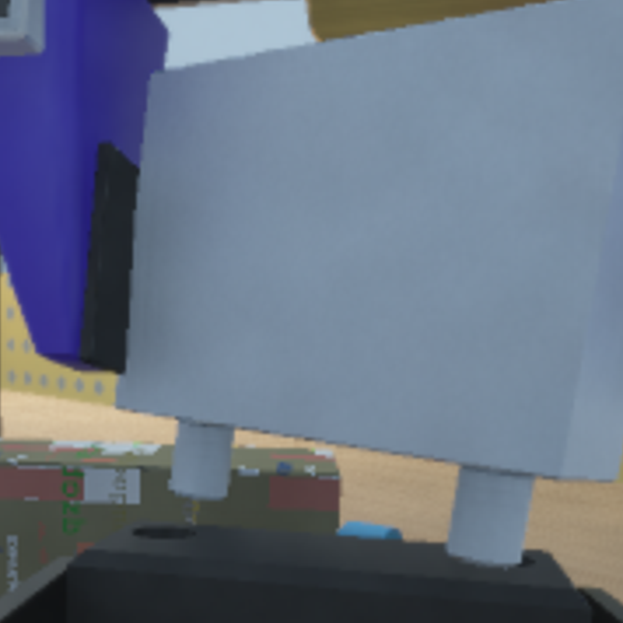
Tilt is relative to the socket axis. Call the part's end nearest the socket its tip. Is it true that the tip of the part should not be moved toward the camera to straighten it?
Yes
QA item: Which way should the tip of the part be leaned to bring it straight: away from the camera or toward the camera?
The tip should be leaned 2.7° away from the camera.
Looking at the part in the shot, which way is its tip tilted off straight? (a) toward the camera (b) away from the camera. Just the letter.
a
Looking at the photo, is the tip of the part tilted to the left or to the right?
To the left.
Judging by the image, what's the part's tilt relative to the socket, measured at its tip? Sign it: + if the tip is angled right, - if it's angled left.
-4.7°
